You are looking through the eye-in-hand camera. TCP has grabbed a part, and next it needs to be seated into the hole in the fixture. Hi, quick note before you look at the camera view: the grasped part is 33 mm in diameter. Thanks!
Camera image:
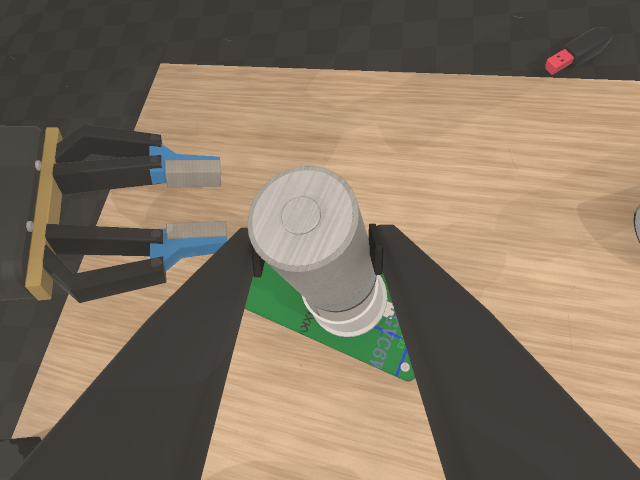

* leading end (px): (337, 273)
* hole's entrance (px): (338, 284)
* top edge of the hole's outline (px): (338, 250)
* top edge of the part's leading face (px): (336, 235)
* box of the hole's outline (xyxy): [303, 250, 375, 321]
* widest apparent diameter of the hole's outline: 73 px
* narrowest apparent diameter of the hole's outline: 70 px
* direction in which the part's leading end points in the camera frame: [0.20, 0.34, 0.92]
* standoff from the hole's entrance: 19.1 mm
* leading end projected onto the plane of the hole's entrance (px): (344, 284)
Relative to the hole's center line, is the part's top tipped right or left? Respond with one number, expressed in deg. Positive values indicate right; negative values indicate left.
0.5
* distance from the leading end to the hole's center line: 2.7 mm
